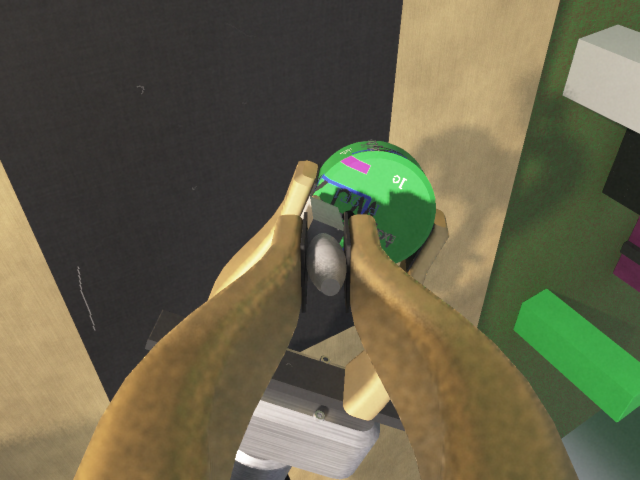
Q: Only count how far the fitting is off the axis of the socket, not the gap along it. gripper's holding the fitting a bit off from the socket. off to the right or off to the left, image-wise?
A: to the left

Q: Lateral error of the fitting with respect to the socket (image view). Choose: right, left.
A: Left

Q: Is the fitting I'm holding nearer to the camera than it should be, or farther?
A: It's nearer than it should be.

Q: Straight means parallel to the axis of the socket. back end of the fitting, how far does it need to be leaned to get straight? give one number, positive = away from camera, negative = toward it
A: +3.5°

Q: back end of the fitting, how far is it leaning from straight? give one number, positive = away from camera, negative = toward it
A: -3.5°

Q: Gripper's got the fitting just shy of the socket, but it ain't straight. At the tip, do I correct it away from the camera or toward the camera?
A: Toward

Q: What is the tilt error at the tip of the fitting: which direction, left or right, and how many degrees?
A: Left, 3.9°

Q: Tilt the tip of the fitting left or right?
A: Right
